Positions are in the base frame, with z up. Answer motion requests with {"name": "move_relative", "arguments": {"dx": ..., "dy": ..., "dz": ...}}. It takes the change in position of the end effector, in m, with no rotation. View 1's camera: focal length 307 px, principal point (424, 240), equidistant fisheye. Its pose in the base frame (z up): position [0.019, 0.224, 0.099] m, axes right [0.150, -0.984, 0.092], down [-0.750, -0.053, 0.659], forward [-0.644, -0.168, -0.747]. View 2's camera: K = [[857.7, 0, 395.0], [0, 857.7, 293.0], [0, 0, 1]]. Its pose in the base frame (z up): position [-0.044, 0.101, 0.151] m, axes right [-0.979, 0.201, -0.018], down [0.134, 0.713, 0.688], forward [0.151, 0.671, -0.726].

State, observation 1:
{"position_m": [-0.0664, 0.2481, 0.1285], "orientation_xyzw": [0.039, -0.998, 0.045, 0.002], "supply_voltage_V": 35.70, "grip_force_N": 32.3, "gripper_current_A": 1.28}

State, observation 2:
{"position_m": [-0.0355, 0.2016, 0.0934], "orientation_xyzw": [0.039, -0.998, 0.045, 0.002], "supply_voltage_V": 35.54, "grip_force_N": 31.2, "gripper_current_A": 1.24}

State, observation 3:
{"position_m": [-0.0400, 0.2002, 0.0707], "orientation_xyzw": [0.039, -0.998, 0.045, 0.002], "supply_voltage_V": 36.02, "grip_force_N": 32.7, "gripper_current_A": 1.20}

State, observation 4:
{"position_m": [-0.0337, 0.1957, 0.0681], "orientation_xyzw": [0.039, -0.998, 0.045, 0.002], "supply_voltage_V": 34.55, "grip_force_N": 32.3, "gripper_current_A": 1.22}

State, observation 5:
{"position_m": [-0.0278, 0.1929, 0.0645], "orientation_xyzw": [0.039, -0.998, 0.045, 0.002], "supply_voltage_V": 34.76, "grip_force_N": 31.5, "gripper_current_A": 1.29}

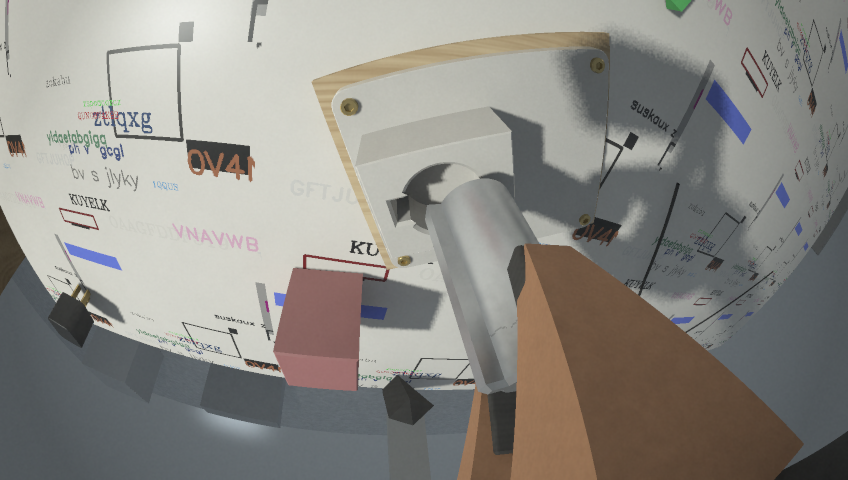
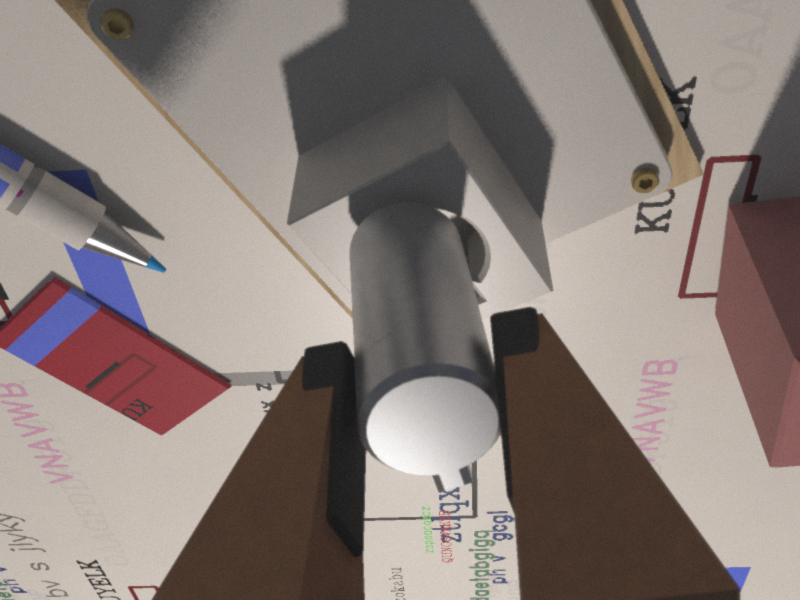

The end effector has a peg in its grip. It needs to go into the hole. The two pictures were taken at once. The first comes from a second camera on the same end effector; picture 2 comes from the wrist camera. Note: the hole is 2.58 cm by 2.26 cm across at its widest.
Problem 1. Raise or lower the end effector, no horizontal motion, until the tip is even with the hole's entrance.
{"name": "move_relative", "arguments": {"dx": 0.0000, "dy": 0.0000, "dz": -0.0040}}
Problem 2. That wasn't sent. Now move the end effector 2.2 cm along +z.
{"name": "move_relative", "arguments": {"dx": 0.0000, "dy": 0.0000, "dz": 0.0220}}
